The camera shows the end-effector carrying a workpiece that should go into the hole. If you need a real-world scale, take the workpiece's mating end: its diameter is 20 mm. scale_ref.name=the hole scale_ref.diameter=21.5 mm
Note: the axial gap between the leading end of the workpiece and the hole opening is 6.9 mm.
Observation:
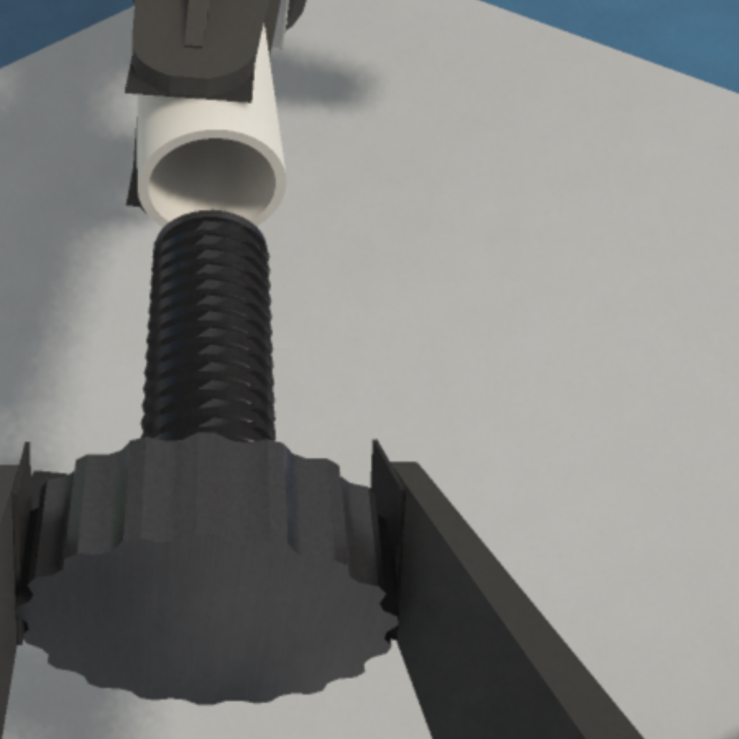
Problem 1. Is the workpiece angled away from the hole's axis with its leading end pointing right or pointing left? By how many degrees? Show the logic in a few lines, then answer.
Leading end at (210, 248)
50 mm back along its center line: (206, 508)
If it were straight, that would be at (228, 509)
The difference has a component of 21.8 px left
At about 7.28 px/mm, that's 21.8 / 7.28 = 3.0 mm
Its back end leans asin(3.0 / 50) = 3° that way, so its leading end points right
So: right, 3 degrees
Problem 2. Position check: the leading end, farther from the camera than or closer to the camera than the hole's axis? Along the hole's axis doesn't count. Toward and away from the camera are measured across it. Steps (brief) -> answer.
Leading end at (210, 248), hole at (212, 187)
Gap along the axis ≈ 6.9 mm
Pushed straight in, it lands at (208, 219)
Its miss has a component of 32.4 px farther from the camera
Scale that way ≈ 4.25 px/mm
Offset = 32.4 / 4.25 = 7.6 mm
So: farther
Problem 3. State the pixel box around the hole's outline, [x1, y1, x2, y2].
[148, 138, 275, 231]
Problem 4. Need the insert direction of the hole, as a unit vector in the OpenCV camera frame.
[-0.02, -0.73, 0.68]
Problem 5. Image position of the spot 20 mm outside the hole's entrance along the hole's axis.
(218, 274)
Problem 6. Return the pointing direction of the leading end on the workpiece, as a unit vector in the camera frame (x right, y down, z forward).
[0.04, -0.73, 0.68]
